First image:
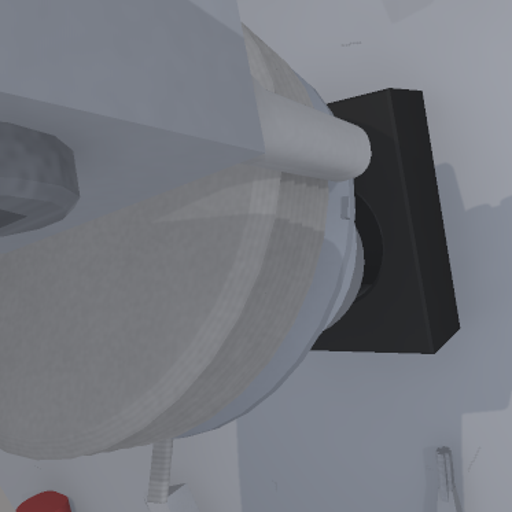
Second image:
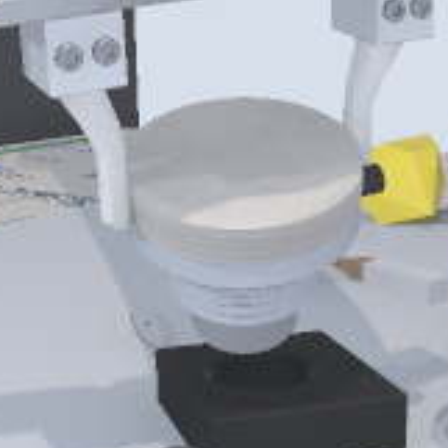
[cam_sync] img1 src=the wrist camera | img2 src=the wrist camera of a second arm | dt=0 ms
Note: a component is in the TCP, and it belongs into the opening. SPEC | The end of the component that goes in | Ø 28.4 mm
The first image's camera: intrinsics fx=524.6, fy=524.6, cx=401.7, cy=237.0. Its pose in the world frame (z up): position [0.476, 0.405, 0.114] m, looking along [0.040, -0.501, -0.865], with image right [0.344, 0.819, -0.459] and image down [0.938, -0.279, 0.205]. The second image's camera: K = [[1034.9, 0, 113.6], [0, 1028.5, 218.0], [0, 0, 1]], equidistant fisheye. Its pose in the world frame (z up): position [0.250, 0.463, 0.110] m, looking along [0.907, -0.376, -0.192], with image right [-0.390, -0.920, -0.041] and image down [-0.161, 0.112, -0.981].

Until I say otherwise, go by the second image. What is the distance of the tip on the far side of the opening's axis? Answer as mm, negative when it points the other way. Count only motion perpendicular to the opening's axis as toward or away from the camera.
1.2
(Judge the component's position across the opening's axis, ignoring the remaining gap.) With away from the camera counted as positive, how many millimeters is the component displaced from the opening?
1.2 mm
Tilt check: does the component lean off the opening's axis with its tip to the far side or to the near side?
far side
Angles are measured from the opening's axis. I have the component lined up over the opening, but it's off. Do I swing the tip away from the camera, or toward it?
Toward the camera.
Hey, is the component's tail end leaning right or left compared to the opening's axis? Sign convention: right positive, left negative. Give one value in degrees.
0
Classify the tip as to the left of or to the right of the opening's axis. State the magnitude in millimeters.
4.3 mm left
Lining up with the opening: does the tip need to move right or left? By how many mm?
4.3 mm right
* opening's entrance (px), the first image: (327, 243)
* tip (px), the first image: (305, 268)
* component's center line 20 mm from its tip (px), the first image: (243, 249)
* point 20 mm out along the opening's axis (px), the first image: (269, 264)
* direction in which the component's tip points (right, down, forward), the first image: [0.37, 0.21, 0.91]
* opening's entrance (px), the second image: (261, 368)
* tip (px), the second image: (244, 318)
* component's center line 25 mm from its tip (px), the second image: (243, 244)
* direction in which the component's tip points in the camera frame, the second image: [0.09, 0.81, 0.58]
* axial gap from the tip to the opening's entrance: 13.7 mm
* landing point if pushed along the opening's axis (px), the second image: (245, 367)
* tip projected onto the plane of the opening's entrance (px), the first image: (342, 252)
